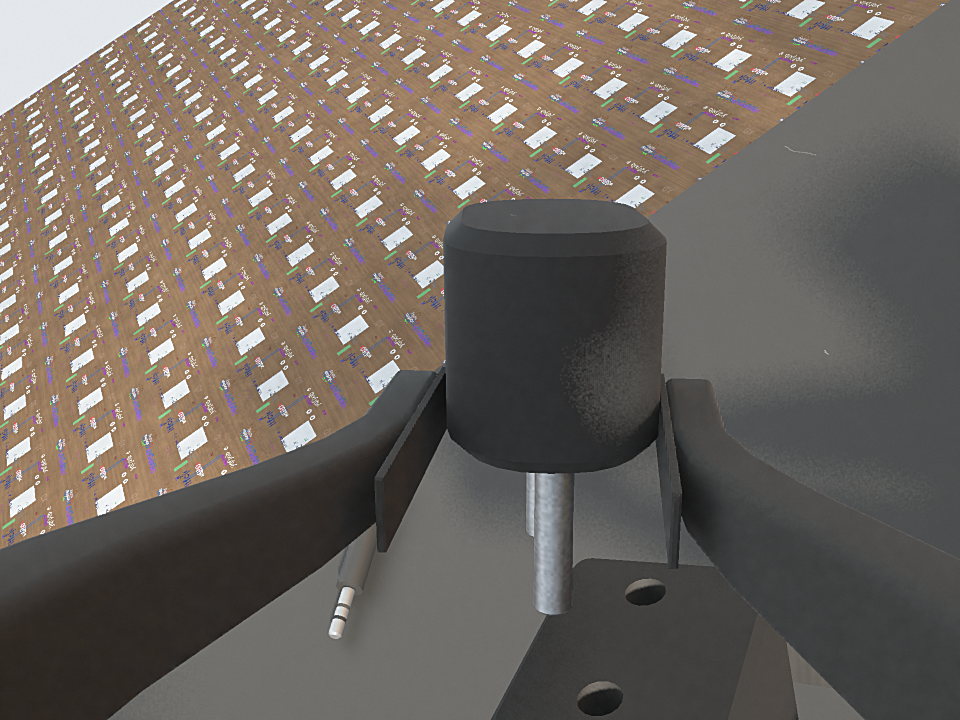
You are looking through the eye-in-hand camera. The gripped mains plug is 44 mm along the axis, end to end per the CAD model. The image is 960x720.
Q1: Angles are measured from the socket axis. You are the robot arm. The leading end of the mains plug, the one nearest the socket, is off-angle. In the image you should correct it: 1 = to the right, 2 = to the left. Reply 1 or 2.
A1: 1

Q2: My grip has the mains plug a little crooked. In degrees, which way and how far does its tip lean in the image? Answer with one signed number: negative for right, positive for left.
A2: 14°

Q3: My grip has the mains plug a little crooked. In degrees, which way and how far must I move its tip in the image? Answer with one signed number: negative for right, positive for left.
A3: -14°

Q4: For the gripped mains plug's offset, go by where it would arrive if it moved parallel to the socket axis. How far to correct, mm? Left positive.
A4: -6.9 mm

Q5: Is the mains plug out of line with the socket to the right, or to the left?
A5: left

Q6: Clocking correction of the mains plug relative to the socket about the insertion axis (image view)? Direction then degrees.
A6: CW 26 deg

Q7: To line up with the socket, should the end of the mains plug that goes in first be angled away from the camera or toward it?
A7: away

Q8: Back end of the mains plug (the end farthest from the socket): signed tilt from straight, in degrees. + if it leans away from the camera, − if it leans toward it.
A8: 7°

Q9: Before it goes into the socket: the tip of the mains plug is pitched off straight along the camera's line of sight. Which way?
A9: Toward the lens

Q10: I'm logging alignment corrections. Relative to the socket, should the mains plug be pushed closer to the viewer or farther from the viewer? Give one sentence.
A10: It should be pushed closer to the viewer.

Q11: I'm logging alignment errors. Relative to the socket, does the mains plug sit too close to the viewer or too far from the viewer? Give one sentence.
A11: It sits too far from the viewer.

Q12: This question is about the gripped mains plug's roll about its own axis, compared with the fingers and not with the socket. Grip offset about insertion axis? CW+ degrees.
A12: -8°

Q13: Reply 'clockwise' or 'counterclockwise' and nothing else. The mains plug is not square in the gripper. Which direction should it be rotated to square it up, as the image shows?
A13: clockwise

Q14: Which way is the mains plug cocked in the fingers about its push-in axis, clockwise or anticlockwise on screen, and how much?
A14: anticlockwise, 8°
